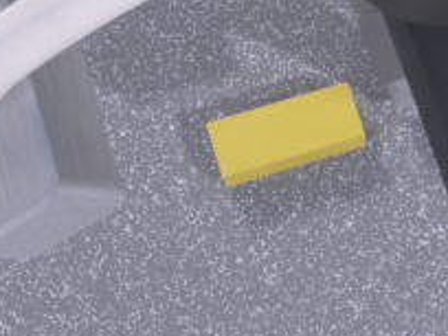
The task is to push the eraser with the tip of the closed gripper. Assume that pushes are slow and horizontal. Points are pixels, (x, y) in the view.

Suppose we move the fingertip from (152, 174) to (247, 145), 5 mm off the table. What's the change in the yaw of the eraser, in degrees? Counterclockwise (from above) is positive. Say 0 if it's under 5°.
0

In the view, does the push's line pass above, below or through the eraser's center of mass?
Through it

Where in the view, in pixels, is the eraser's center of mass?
(286, 134)
